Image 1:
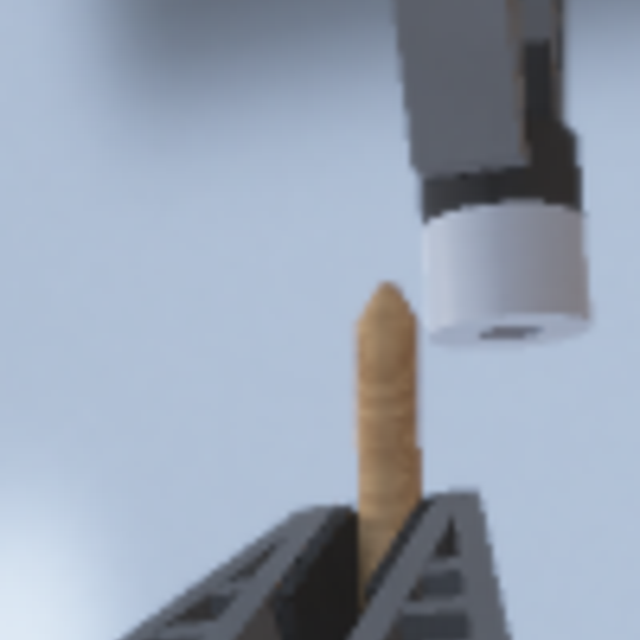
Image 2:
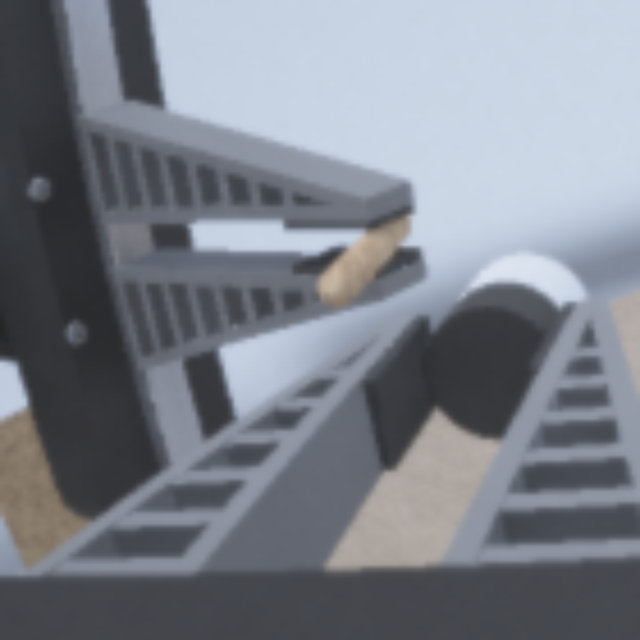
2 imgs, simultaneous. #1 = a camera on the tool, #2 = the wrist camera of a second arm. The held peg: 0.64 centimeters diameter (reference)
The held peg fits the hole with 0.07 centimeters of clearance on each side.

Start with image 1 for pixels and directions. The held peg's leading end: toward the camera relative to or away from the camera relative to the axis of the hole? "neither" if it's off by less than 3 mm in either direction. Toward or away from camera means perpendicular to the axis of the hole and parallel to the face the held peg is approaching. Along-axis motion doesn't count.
Toward
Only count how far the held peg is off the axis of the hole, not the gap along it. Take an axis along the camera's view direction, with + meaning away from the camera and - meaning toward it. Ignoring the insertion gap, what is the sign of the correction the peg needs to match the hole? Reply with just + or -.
+
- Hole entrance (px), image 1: x=510, y=332
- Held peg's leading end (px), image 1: x=387, y=284
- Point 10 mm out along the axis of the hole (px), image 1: x=516, y=415
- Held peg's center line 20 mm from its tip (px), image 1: x=389, y=484
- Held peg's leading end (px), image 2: x=327, y=298
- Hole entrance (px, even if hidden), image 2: x=528, y=315
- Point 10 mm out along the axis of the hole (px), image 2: x=541, y=295
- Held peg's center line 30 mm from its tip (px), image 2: x=384, y=237
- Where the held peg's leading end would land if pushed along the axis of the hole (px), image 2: x=326, y=299
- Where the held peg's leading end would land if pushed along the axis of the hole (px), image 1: x=387, y=279
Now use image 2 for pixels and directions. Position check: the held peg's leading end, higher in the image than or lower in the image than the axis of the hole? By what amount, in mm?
Higher, 3.2 mm
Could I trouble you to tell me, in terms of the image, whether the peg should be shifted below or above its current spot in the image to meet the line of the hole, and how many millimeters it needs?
Below, 3.2 mm
